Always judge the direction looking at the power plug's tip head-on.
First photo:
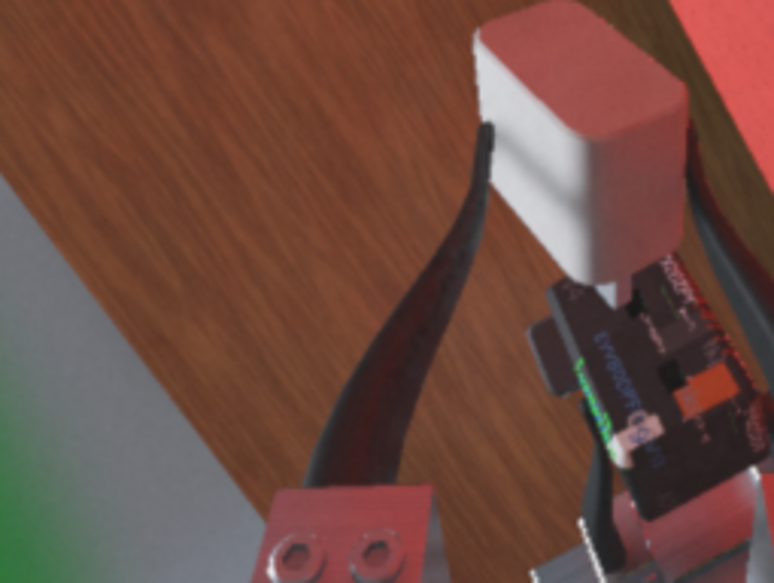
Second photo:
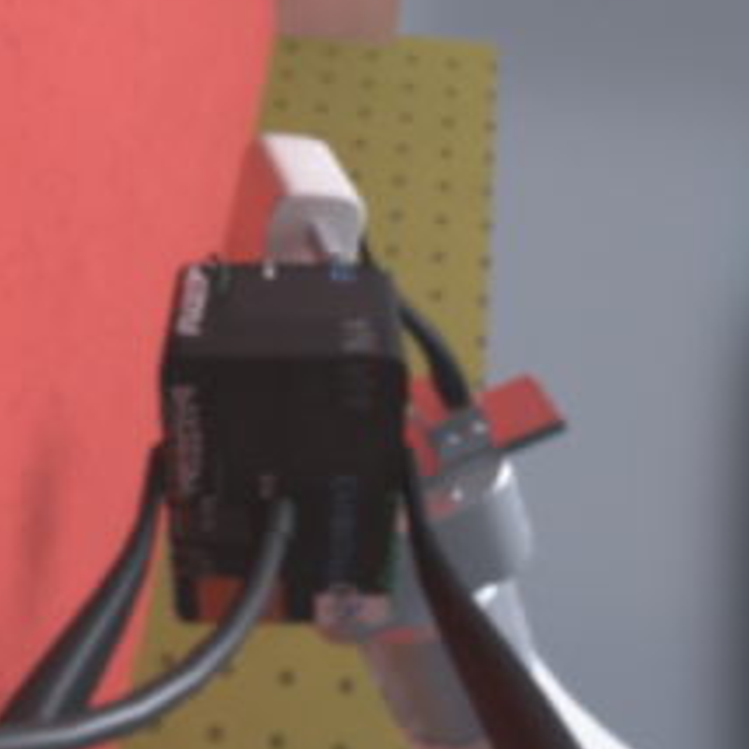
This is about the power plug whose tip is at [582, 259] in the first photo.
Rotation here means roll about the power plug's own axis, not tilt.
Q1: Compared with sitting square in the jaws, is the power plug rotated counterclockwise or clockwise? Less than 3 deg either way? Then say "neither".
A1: clockwise
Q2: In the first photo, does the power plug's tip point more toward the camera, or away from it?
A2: away
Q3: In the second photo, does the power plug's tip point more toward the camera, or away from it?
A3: toward
